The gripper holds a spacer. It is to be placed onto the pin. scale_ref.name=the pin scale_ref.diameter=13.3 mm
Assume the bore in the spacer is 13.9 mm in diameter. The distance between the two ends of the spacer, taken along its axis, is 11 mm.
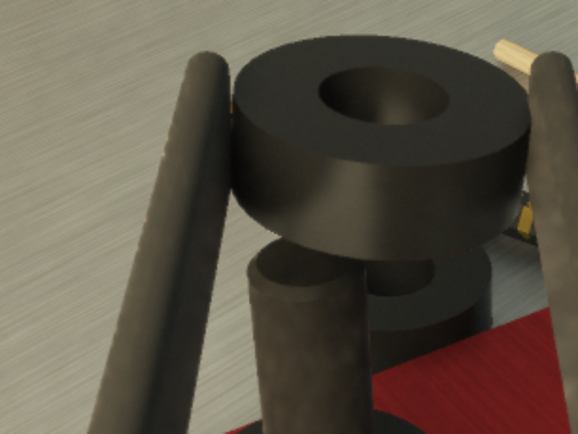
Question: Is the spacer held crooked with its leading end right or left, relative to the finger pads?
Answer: Left
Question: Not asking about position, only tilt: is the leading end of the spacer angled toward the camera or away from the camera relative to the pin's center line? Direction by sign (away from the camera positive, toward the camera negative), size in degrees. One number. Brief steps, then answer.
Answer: Leading end at (375, 186)
10 mm back along its center line: (383, 103)
If it were straight, that would be at (371, 104)
The difference has a component of 1.0 px away from the camera
At about 4.39 px/mm, that's 1.0 / 4.39 = 0.2 mm
Its rear end leans asin(0.2 / 10) = 1° that way, so its leading end points toward the camera
So: -1
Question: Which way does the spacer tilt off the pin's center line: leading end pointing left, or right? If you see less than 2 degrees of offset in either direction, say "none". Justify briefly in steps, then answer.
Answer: Leading end at (375, 186)
10 mm back along its center line: (383, 103)
If it were straight, that would be at (371, 104)
The difference has a component of 11.9 px right
At about 9.49 px/mm, that's 11.9 / 9.49 = 1.3 mm
Its rear end leans asin(1.3 / 10) = 7° that way, so its leading end points left
So: Left
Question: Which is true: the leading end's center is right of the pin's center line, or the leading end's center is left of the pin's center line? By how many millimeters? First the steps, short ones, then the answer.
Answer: Leading end at (375, 186), pin at (305, 258)
Gap along the axis ≈ 8.7 mm
Pushed straight on, it lands at (379, 252)
Its miss has a component of 74.0 px right
Scale that way ≈ 9.01 px/mm
Offset = 74.0 / 9.01 = 8.2 mm
So: 8.2 mm right
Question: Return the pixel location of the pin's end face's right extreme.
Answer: (354, 255)
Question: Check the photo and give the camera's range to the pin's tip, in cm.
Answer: 16.8 cm
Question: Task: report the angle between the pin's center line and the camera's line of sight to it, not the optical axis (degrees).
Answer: 57
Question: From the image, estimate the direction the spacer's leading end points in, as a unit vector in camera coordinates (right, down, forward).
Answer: [-0.08, 0.89, 0.45]
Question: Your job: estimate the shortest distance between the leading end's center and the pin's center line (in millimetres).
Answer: 8.2
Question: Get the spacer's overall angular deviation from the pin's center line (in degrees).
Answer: 7
